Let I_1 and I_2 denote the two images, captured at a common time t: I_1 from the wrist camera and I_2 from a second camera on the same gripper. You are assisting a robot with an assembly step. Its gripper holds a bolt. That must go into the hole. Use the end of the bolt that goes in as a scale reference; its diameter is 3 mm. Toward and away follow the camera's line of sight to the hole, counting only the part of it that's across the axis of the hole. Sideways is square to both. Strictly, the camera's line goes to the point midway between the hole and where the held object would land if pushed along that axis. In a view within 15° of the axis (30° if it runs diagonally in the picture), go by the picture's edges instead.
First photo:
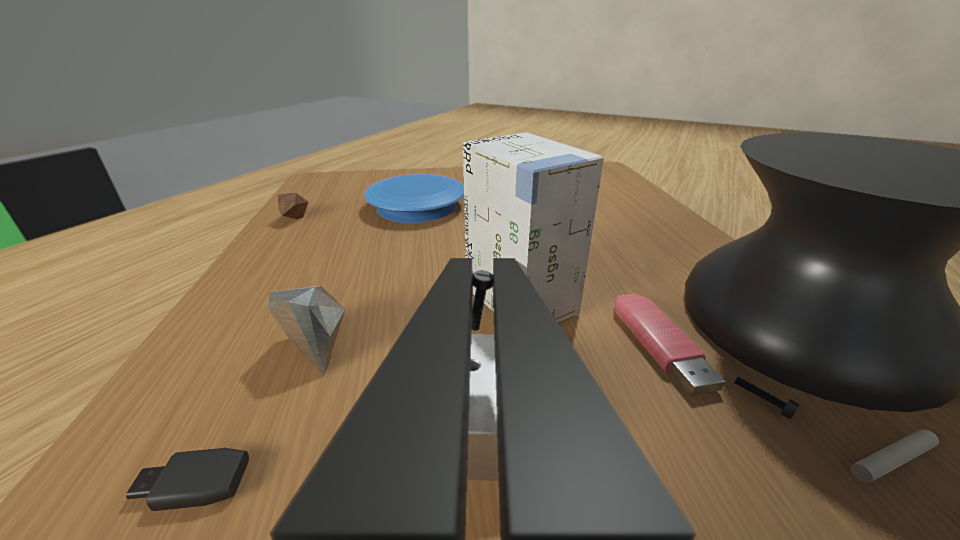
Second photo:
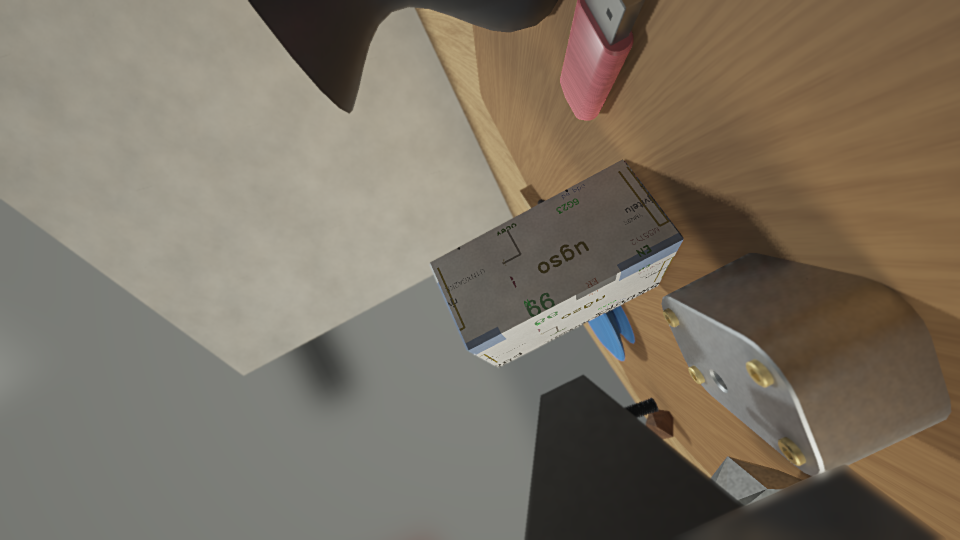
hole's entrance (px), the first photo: (472, 365)
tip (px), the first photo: (474, 327)
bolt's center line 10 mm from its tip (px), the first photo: (479, 299)
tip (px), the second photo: (655, 404)
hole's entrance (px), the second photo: (718, 380)
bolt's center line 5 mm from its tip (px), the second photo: (632, 412)
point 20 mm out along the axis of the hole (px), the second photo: (629, 424)
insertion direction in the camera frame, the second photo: [0.88, -0.47, -0.06]
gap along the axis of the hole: 13 mm
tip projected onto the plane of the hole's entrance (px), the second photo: (713, 375)
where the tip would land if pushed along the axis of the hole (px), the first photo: (474, 362)
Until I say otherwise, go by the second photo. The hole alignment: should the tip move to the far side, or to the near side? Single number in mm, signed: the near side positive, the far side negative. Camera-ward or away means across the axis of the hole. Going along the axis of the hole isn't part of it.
+1
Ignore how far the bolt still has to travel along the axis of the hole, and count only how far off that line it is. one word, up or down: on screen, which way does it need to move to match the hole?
down
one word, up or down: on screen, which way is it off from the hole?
up
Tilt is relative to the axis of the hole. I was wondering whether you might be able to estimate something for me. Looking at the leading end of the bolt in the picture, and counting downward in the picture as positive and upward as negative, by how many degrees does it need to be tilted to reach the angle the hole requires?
-7°
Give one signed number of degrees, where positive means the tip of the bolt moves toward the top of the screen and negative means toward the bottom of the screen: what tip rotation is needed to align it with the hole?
7
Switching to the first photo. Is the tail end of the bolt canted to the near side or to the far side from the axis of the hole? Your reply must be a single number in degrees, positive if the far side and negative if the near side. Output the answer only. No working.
0
